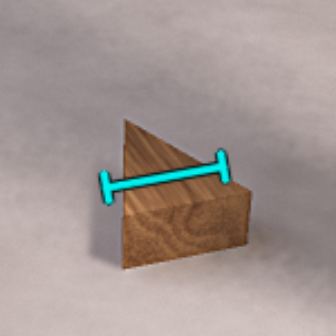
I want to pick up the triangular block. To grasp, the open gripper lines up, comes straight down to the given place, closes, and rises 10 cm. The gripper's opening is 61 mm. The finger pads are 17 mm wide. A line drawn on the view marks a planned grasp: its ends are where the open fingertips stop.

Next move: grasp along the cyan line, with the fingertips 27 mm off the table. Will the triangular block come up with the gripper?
Yes
